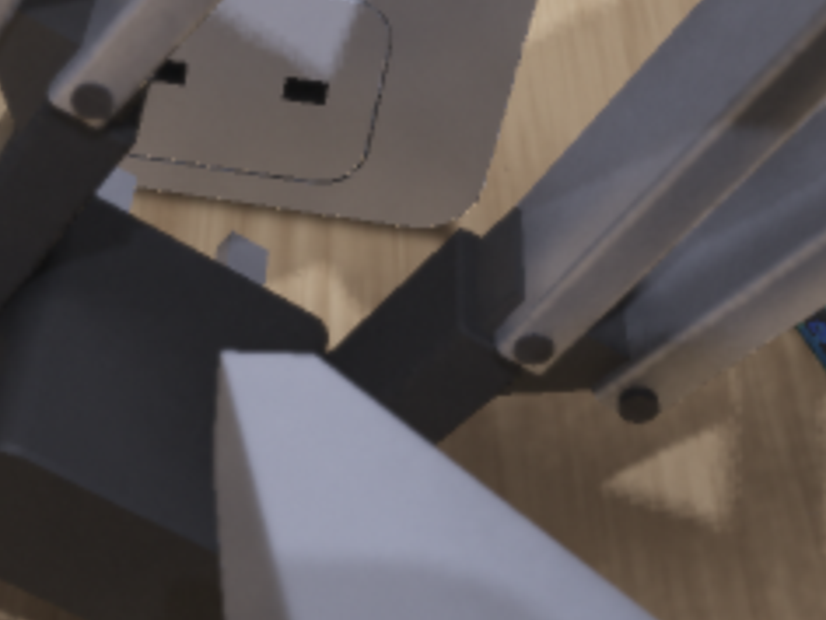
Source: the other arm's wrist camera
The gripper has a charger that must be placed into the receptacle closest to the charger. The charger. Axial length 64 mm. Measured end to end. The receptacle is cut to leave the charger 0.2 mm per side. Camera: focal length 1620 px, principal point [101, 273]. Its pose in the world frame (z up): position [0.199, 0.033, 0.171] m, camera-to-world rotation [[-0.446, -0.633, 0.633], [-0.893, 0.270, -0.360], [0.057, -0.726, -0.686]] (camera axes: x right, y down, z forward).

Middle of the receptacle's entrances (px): [234, 81]
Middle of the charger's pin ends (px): [177, 210]
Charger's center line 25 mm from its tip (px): [155, 332]
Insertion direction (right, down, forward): [0.16, -0.67, 0.72]
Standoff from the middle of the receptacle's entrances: 32.2 mm
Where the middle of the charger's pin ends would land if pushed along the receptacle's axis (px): [203, 77]
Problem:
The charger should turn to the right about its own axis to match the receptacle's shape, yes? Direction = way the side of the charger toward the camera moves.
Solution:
No
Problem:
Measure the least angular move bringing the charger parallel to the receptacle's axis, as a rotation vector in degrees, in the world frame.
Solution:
[0, -1, 0]
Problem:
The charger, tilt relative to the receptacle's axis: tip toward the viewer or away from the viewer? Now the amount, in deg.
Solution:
0.9 degrees away
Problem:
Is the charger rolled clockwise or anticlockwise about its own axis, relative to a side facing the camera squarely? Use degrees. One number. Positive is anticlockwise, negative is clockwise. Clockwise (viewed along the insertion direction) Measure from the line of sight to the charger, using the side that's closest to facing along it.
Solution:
-23.8
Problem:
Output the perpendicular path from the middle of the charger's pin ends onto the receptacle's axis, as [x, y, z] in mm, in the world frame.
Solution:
[-2.9, -4.0, 0.2]
